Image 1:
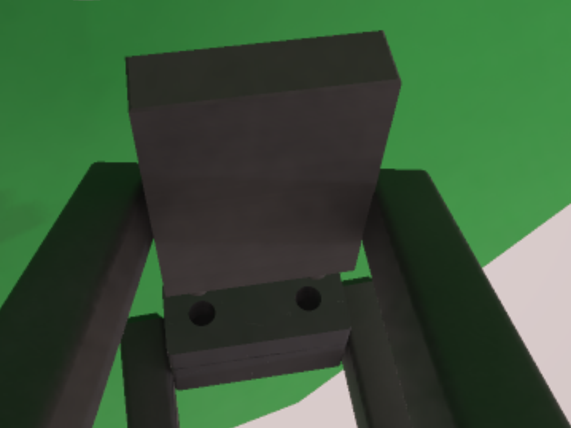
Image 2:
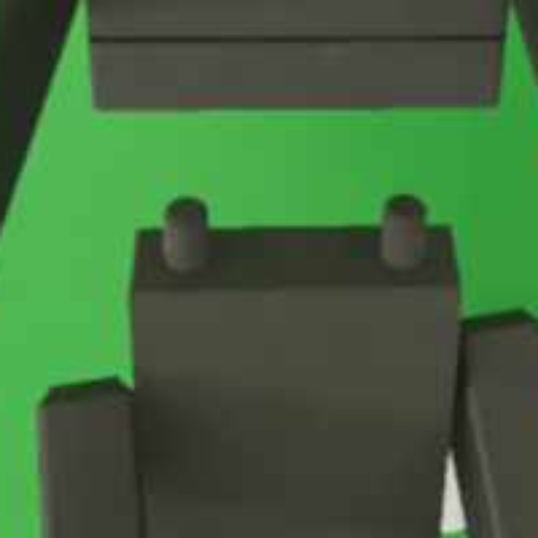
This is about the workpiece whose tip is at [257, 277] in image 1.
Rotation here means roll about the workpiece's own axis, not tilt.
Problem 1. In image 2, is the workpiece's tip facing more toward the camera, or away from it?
toward

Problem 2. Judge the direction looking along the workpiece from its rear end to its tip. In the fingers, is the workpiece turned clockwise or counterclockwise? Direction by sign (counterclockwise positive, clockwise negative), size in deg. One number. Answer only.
+10

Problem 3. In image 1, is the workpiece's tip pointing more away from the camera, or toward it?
away
